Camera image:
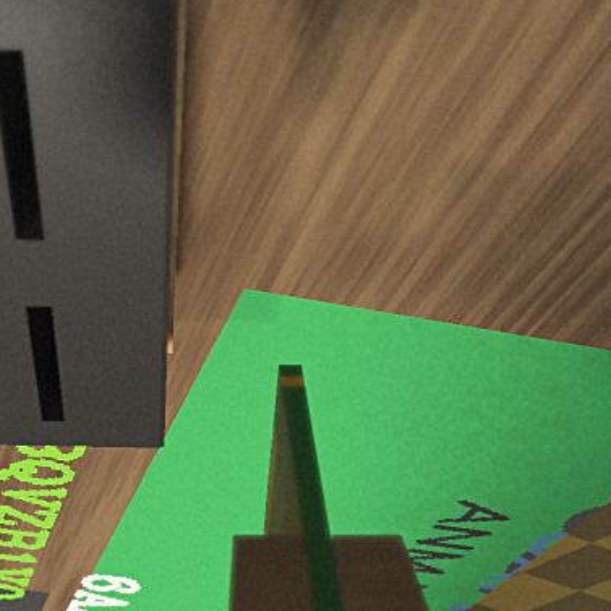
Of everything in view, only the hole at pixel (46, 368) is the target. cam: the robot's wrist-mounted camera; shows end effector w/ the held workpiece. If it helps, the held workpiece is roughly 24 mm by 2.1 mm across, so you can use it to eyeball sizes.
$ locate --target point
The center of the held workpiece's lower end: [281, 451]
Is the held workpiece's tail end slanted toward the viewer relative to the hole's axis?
yes
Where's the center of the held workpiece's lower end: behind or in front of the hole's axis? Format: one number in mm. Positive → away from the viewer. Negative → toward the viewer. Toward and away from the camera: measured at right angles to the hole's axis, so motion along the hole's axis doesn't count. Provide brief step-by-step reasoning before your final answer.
Leading end at [281, 451], hole at [46, 368]
Gap along the axis ≈ 15.7 mm
Pushed straight in, it lands at [270, 318]
Its miss has a component of 54.0 px toward the viewer
Scale that way ≈ 4.93 px/mm
Offset = 54.0 / 4.93 = 11.0 mm
Final answer: -11.0
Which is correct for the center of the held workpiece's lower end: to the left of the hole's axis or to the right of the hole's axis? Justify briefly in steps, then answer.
Leading end at [281, 451], hole at [46, 368]
Gap along the axis ≈ 15.7 mm
Pushed straight in, it lands at [270, 318]
Its miss has a component of 222.4 px to the right
Scale that way ≈ 8.78 px/mm
Offset = 222.4 / 8.78 = 25.3 mm
Final answer: right
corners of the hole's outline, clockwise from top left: [25, 306], [51, 306], [64, 421], [41, 421]
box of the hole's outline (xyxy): [25, 306, 64, 421]
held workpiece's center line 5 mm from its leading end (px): [286, 494]
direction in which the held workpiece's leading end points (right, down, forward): [0.01, -0.53, 0.85]
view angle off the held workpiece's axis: 50°
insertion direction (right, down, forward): [0.02, -0.71, 0.71]
